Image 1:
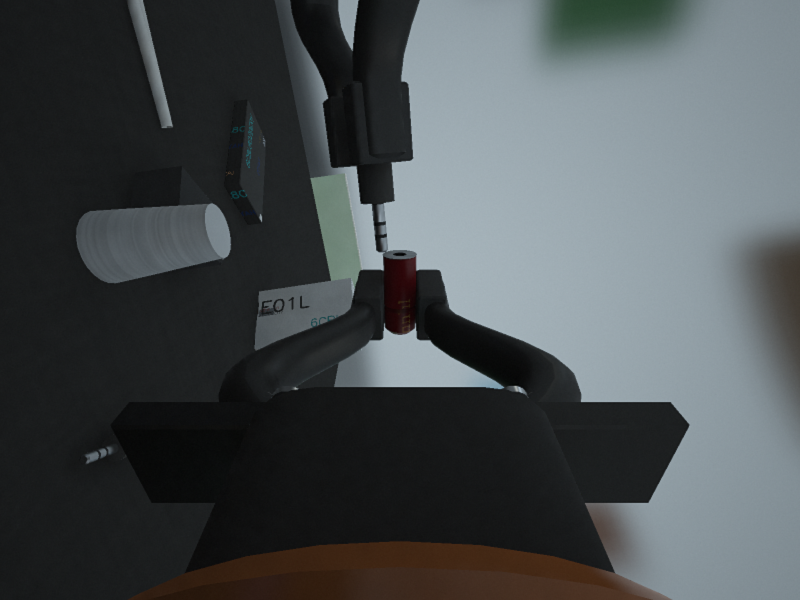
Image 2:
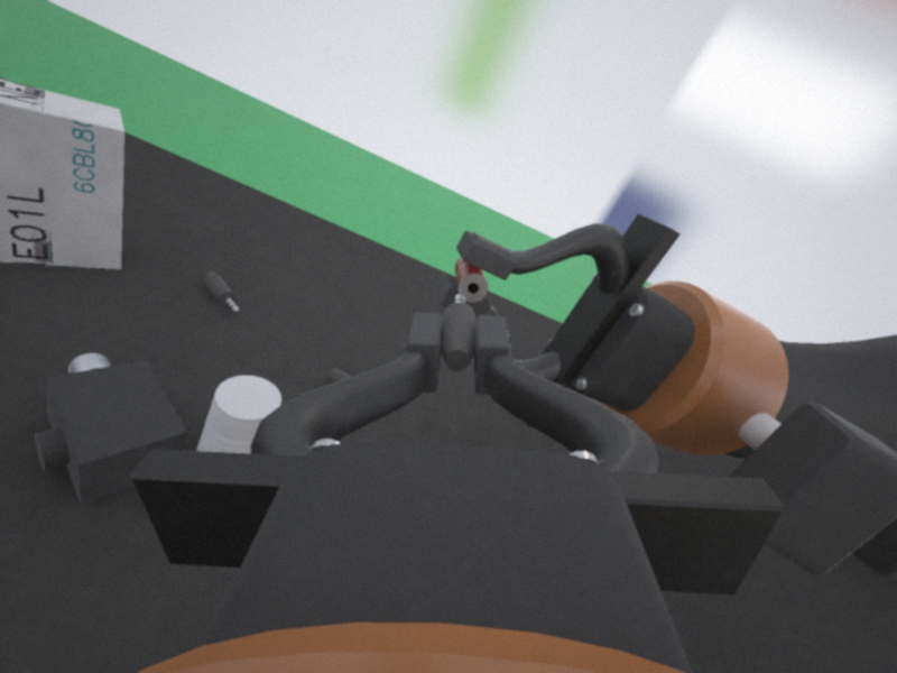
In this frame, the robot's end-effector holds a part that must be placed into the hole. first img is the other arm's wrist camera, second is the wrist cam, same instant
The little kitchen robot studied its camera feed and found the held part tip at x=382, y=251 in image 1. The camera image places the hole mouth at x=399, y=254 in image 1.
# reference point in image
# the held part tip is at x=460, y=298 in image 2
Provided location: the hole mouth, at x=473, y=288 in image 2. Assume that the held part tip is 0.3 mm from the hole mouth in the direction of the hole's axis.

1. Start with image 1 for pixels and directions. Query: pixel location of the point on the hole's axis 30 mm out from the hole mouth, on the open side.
x=399, y=140

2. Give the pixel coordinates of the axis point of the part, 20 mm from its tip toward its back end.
x=375, y=179

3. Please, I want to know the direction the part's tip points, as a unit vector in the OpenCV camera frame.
[0.08, 0.94, 0.32]

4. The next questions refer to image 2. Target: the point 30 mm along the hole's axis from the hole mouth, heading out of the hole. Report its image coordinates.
x=484, y=326

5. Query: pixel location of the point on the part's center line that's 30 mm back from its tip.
x=458, y=343

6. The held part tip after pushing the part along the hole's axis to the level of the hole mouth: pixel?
x=459, y=298

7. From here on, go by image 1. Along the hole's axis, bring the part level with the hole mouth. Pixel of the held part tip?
x=382, y=252

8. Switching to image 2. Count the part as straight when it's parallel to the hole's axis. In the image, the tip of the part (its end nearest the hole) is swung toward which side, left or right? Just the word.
right

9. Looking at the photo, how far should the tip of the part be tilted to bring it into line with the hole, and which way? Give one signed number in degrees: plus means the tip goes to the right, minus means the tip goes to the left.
-5°

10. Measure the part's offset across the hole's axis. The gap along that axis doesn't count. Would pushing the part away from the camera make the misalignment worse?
Yes

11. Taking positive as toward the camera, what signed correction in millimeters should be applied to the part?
+2 mm

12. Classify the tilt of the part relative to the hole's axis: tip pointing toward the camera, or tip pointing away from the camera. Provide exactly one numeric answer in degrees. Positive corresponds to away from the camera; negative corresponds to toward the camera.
-1
